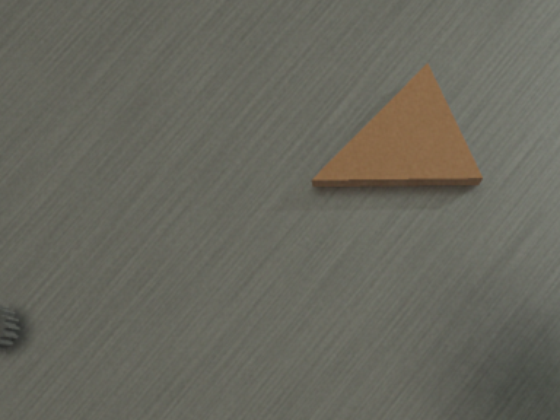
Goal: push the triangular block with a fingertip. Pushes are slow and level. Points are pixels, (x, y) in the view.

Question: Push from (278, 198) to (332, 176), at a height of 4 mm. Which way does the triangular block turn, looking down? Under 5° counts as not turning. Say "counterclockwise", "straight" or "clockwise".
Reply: straight

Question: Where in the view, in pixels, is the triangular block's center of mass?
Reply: (406, 143)

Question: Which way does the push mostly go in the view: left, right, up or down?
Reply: right
